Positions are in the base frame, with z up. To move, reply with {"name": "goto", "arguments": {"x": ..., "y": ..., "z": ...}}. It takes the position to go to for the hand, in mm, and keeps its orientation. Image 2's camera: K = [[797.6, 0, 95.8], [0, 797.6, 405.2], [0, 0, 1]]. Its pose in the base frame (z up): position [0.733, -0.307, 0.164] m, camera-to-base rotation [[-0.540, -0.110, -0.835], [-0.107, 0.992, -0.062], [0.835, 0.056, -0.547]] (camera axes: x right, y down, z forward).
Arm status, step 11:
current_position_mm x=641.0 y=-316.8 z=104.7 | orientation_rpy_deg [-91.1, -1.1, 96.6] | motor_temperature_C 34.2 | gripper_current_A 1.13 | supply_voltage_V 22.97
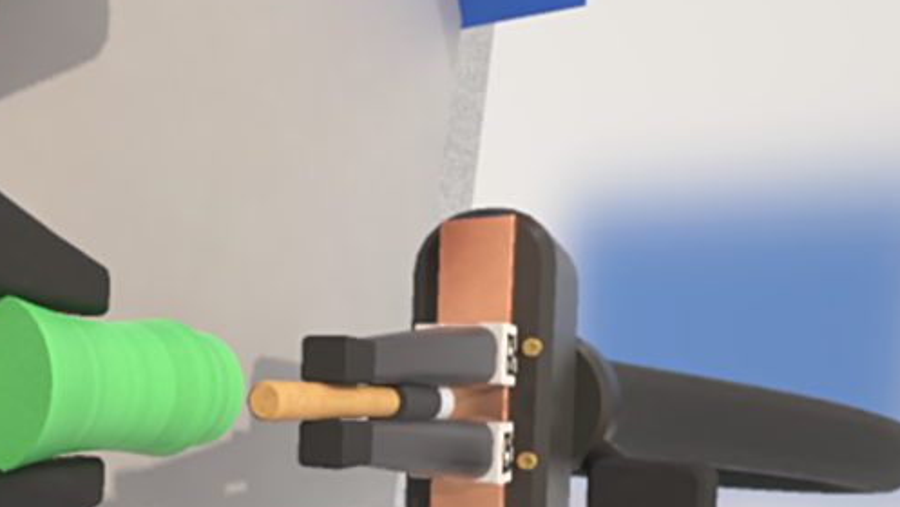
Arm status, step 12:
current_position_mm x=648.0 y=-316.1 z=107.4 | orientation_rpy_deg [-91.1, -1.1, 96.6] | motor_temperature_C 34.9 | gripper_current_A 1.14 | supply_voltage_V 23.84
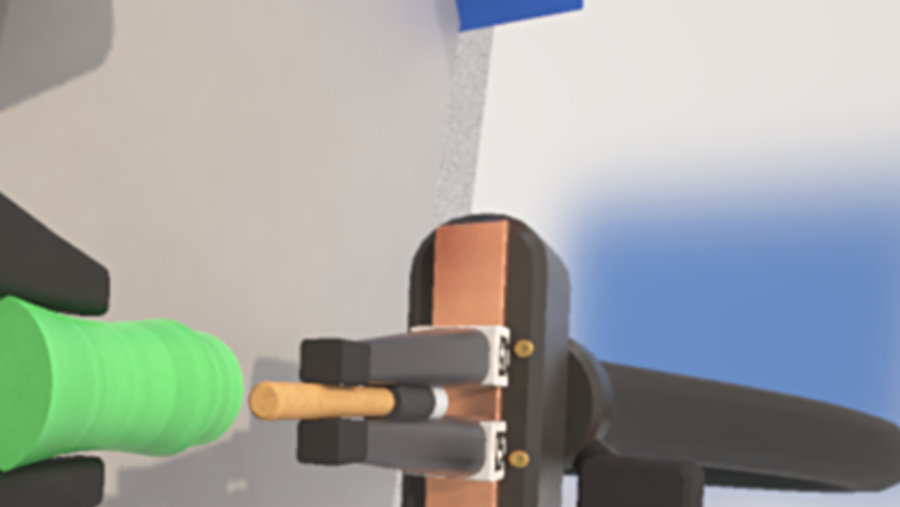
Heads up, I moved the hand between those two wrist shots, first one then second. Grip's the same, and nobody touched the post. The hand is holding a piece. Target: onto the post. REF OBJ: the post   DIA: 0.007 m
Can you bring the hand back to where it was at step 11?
{"name": "goto", "arguments": {"x": 641.0, "y": -316.8, "z": 104.7}}
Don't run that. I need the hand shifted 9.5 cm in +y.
{"name": "goto", "arguments": {"x": 648.0, "y": -221.1, "z": 107.4}}
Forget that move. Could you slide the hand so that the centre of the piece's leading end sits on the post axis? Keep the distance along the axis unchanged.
{"name": "goto", "arguments": {"x": 647.8, "y": -314.3, "z": 107.4}}
